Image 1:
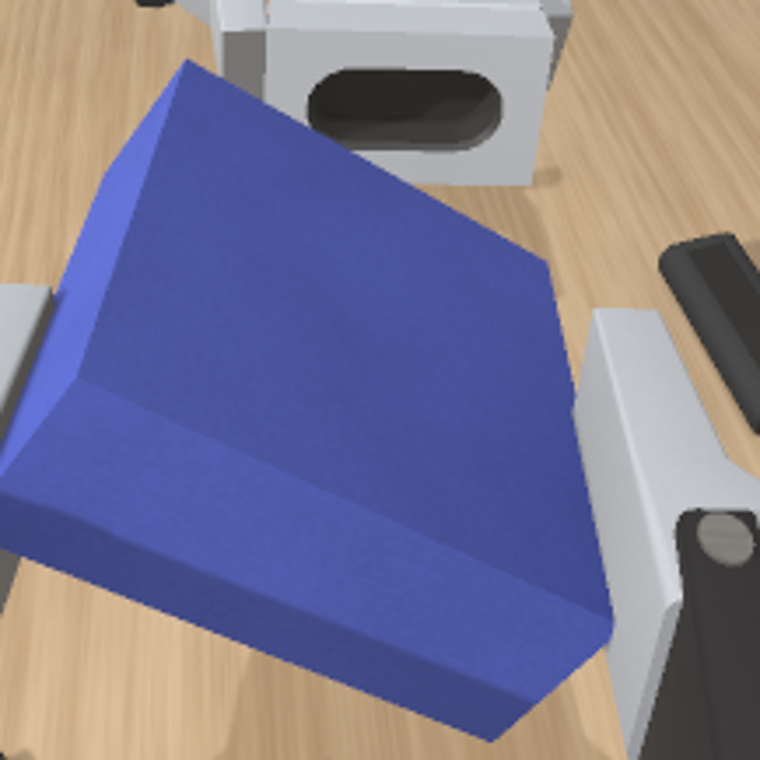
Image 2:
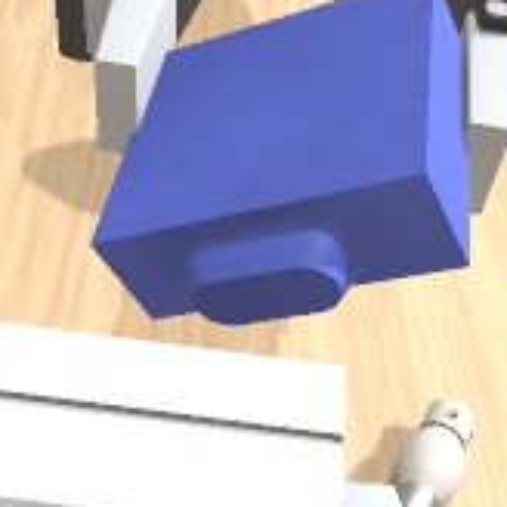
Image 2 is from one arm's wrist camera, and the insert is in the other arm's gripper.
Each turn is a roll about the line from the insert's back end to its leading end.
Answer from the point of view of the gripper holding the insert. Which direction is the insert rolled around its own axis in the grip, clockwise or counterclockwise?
Clockwise
